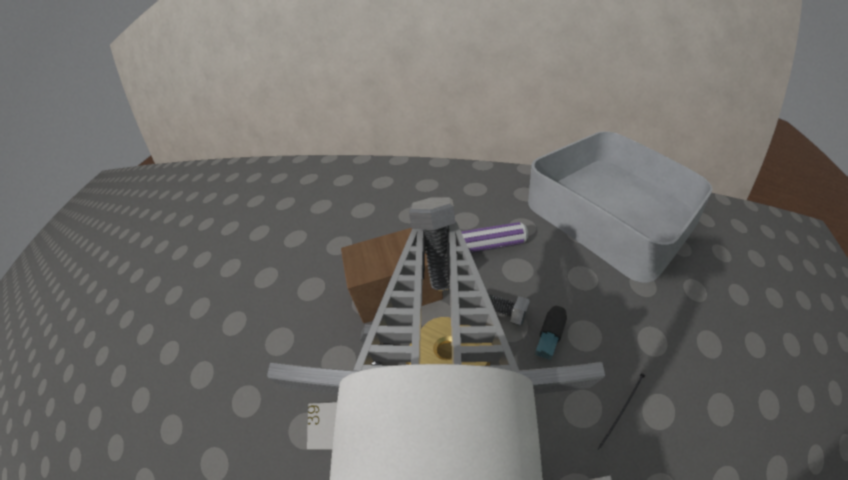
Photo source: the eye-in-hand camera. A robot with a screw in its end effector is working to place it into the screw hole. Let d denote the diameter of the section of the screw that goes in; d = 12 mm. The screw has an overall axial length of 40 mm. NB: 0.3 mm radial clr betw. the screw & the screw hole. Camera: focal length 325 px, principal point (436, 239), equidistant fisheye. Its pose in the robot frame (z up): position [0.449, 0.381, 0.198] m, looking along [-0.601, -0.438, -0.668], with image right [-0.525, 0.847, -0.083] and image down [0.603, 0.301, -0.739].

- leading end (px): (443, 284)
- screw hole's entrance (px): (446, 348)
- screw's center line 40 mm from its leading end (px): (430, 203)
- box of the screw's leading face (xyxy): [431, 278, 455, 290]
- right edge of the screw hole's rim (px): (457, 346)
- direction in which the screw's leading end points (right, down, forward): [0.14, 0.92, 0.37]
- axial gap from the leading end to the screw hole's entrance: 53.0 mm

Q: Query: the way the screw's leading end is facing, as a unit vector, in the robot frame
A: [0.26, 0.23, -0.94]

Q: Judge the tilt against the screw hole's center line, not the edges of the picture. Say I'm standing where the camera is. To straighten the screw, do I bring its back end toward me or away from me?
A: Toward

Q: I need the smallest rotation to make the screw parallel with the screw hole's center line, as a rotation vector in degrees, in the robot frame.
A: [-14, 15, 0]

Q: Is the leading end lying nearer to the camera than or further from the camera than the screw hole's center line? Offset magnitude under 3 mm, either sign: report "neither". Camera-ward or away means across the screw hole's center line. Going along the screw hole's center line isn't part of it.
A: further

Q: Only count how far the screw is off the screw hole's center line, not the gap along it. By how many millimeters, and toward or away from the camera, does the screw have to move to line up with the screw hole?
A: 5.2 mm toward the camera.

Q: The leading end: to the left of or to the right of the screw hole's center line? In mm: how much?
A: right, 1.9 mm

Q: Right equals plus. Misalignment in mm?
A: 1.9 mm

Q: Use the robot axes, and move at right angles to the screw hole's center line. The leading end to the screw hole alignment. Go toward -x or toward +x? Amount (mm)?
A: +x, 5.3 mm

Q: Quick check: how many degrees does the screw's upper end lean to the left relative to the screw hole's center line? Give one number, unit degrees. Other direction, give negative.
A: 2
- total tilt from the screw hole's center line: 20 degrees
